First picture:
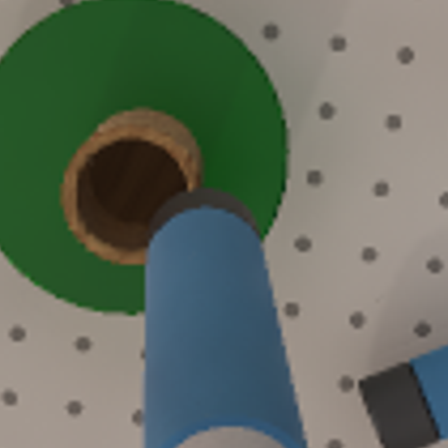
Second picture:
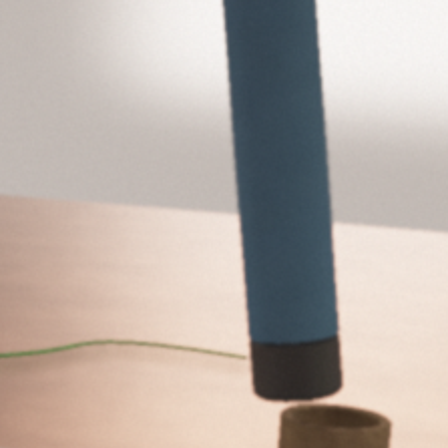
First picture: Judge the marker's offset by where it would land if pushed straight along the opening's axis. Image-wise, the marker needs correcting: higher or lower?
Higher
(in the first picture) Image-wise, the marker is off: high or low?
Low
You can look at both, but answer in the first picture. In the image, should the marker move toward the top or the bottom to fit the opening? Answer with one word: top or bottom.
top
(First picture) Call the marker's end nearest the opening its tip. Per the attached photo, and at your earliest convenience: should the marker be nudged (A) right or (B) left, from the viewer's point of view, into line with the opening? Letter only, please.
B
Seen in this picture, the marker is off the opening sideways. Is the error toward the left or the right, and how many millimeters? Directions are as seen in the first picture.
Toward the right, 12 mm
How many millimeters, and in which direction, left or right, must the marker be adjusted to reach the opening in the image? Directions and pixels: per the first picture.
12 mm, left
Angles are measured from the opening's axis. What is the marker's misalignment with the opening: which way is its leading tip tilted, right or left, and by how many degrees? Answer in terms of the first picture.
Left, 2 degrees
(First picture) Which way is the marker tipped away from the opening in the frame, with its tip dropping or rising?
rising
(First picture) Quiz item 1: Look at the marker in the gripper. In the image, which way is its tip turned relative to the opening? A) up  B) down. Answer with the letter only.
A
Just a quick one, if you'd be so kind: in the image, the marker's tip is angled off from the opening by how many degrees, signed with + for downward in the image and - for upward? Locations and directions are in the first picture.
-8°
